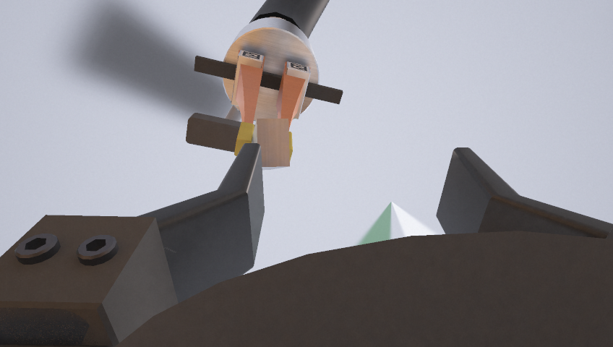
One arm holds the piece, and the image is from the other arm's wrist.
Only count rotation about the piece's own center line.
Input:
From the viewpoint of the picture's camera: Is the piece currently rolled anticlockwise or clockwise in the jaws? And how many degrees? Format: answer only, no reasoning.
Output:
12° anticlockwise
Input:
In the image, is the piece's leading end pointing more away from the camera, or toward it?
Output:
Toward
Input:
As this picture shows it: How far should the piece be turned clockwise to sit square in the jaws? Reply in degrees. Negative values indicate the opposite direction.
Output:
12
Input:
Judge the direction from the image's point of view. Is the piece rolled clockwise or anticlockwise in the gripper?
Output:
Anticlockwise
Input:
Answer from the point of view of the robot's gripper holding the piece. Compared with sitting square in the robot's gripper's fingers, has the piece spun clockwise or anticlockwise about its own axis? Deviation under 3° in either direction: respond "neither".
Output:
Clockwise
